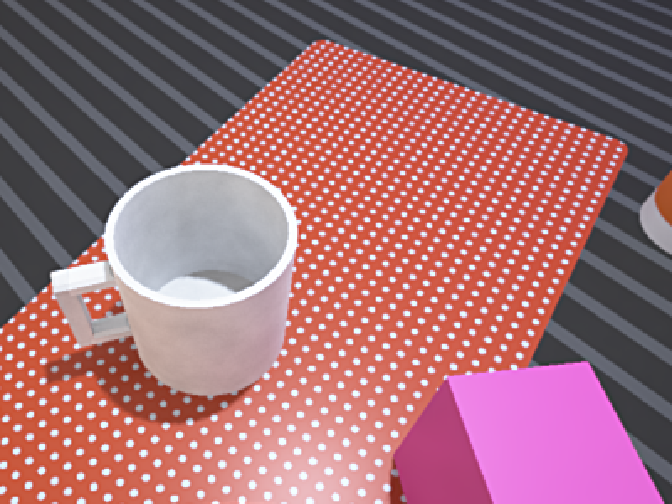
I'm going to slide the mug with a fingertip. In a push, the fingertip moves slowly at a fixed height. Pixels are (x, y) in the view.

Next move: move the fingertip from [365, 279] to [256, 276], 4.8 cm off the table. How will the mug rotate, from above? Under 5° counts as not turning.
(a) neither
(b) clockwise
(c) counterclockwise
a
